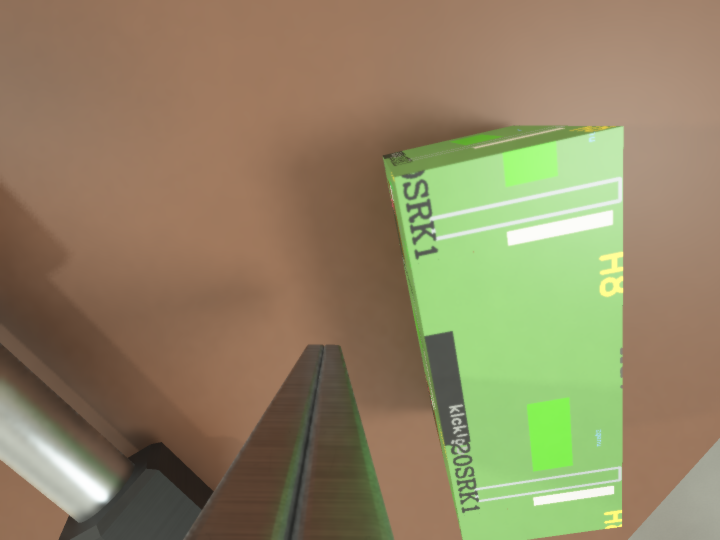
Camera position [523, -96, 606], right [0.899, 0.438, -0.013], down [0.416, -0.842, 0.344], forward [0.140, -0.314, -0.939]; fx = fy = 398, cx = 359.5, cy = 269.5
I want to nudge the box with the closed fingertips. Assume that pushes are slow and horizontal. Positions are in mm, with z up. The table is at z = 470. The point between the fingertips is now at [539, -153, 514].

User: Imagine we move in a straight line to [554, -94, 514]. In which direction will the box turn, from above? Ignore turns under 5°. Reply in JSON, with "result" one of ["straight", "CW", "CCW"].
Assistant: {"result": "CW"}

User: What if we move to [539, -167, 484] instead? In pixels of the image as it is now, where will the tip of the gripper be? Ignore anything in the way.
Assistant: [315, 341]

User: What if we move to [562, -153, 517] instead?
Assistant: [402, 394]

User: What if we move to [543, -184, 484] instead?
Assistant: [307, 381]

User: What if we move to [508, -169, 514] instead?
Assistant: [196, 358]

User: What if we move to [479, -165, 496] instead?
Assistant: [131, 278]

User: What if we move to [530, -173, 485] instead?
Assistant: [287, 344]
